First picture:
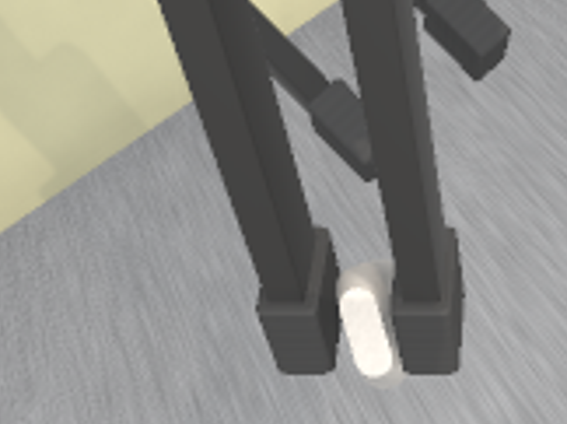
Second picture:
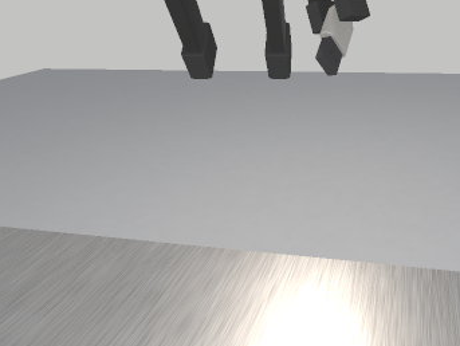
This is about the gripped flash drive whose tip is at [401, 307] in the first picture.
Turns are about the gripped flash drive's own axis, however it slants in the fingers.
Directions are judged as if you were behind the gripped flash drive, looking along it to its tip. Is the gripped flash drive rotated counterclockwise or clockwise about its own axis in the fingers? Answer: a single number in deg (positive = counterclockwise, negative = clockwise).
+15
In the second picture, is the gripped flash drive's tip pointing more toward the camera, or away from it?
toward
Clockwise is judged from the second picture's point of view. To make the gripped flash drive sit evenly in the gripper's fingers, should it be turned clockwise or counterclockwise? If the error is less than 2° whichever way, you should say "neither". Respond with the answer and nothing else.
counterclockwise
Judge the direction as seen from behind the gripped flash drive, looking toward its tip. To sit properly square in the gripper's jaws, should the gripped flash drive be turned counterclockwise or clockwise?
clockwise
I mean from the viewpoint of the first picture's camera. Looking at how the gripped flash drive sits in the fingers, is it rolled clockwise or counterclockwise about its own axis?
counterclockwise
